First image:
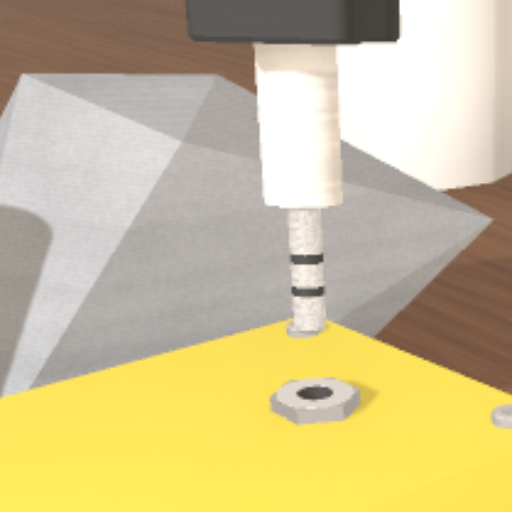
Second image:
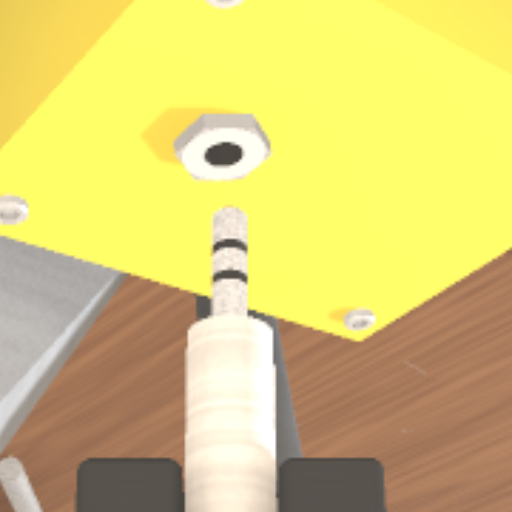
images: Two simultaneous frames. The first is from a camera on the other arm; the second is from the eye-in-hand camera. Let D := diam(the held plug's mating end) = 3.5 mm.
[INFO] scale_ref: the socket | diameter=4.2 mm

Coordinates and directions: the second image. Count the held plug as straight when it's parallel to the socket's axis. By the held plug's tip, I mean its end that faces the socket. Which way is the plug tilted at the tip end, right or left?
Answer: Right
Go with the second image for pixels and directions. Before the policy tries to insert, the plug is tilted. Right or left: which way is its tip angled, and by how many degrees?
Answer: Right, 6 degrees
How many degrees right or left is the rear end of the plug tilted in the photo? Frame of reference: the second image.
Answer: 6° left.
